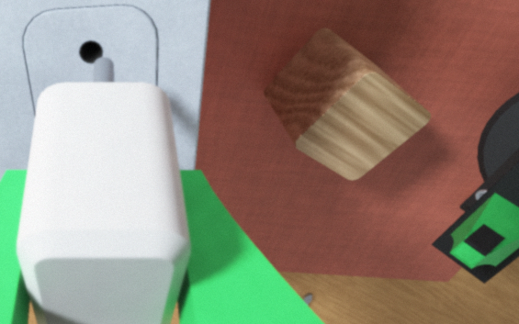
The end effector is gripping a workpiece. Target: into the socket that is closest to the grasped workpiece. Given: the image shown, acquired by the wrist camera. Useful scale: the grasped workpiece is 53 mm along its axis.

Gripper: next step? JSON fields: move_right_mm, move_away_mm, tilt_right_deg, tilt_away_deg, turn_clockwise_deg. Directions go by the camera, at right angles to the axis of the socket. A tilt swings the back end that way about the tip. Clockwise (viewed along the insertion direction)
{"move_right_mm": -2.3, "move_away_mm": 2.3, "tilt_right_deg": 1, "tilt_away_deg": -11, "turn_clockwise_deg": -3}
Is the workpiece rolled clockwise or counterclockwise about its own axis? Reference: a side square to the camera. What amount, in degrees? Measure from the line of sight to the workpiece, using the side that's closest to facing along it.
0°
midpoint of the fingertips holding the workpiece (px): (103,178)
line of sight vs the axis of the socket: 27°
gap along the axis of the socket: 9.9 mm
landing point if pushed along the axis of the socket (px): (103,80)
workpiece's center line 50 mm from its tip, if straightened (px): (109,263)
